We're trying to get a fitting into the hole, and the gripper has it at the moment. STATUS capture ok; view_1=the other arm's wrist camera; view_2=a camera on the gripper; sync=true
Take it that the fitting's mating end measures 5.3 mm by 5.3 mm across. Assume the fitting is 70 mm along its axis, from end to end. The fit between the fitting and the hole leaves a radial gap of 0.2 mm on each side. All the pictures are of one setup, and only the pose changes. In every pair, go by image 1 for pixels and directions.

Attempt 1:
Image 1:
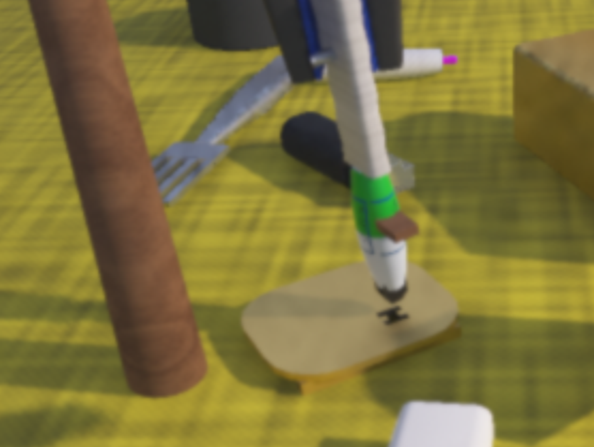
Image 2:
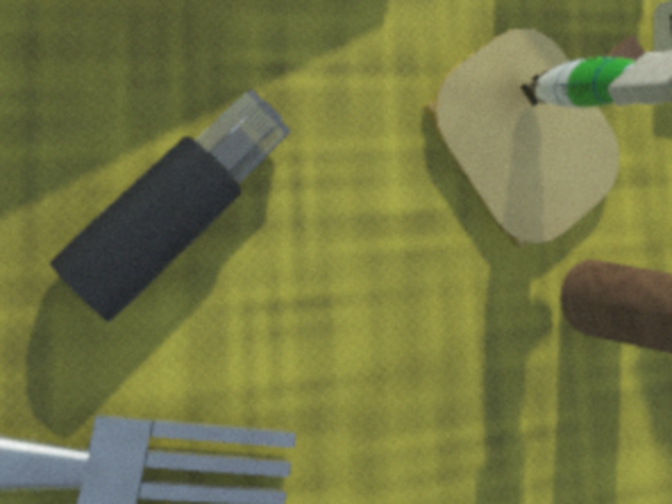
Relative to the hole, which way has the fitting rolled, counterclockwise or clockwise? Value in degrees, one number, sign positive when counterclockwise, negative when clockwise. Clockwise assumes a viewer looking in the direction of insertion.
3
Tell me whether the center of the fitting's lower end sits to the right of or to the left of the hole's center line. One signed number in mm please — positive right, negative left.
0.5
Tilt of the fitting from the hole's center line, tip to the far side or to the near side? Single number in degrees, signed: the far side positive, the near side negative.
2

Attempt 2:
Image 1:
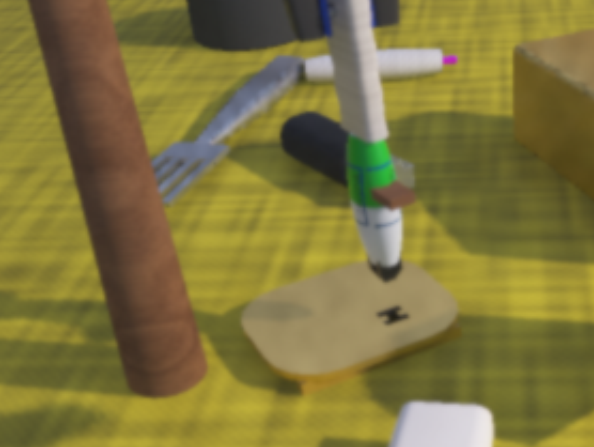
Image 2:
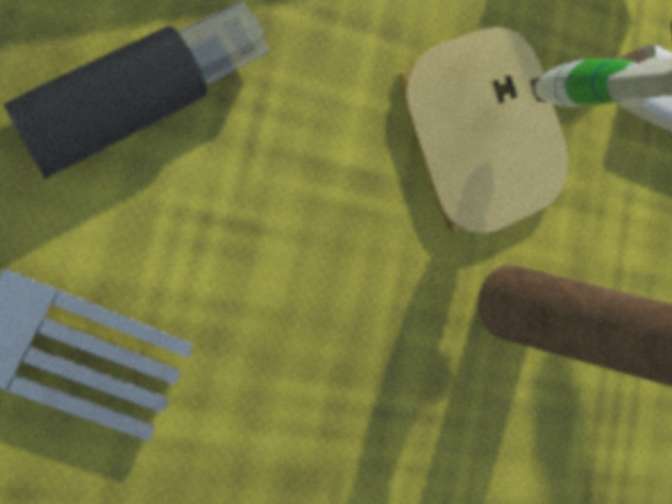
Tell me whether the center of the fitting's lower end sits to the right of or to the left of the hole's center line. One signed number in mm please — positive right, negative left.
-0.4
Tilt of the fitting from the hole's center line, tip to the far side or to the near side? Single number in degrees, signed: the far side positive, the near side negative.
-2

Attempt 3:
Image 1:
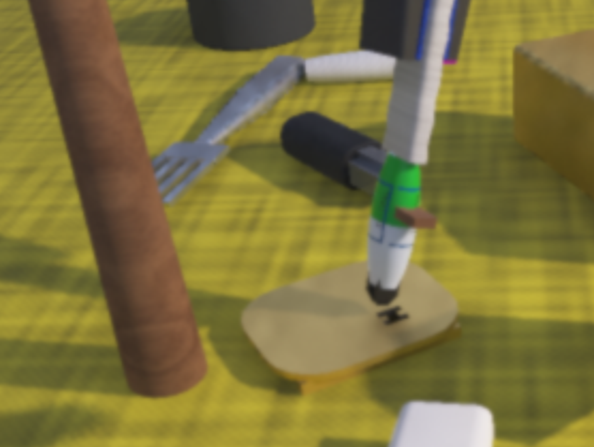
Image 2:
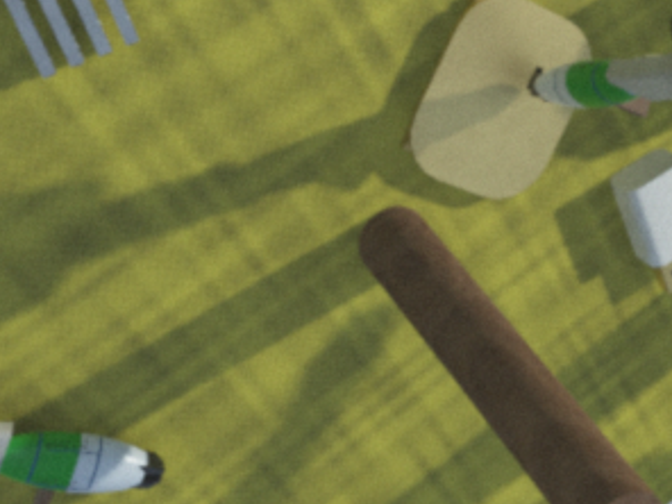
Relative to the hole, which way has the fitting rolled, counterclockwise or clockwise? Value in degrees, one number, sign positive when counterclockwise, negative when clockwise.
1
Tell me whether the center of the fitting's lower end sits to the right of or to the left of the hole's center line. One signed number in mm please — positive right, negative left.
-2.5
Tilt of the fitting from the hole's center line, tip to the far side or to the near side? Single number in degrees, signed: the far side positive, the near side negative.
-12

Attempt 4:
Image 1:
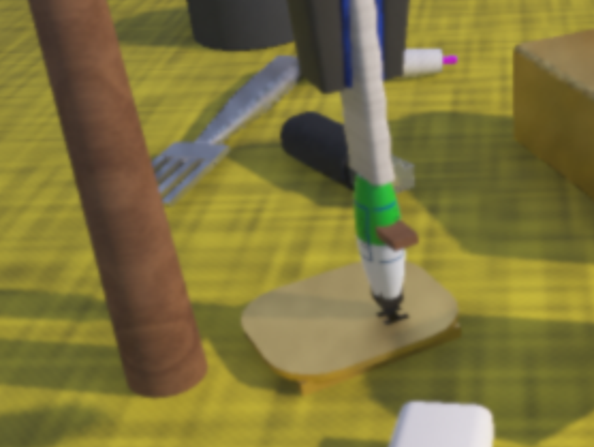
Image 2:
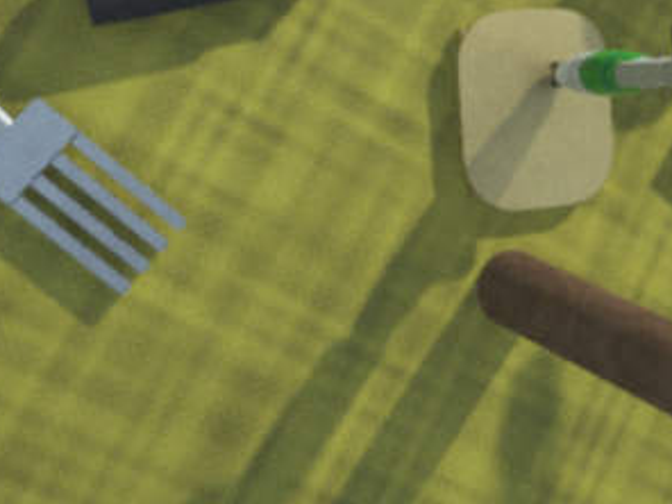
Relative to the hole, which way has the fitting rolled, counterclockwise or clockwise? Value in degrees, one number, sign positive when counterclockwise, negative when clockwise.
1
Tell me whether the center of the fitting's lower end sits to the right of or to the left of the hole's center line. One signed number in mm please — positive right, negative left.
-0.7
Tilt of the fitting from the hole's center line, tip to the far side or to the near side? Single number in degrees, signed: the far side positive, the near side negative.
1

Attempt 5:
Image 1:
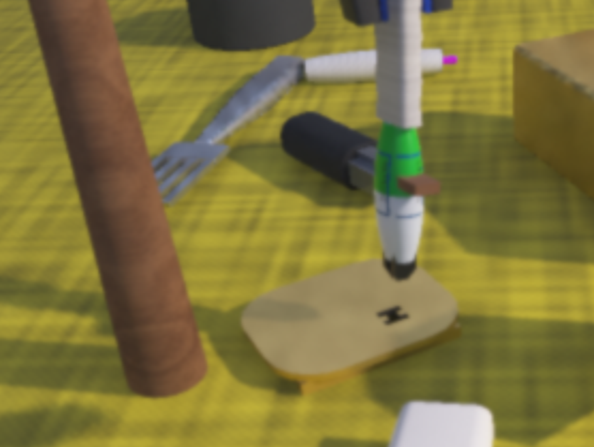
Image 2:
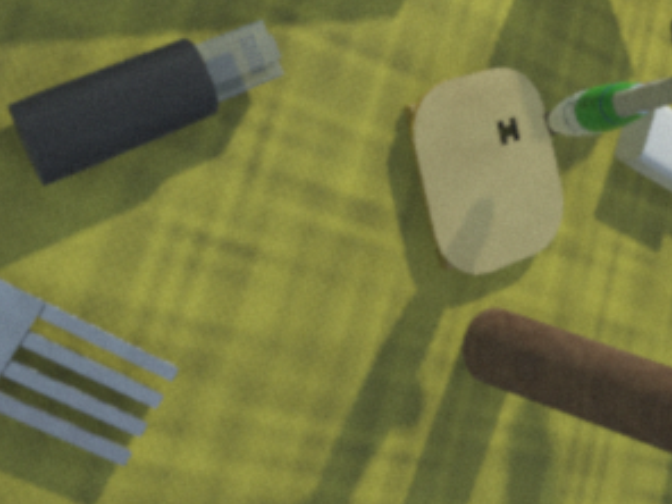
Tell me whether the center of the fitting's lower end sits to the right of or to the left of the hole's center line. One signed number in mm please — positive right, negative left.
2.2
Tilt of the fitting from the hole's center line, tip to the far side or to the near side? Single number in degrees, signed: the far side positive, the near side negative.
-10
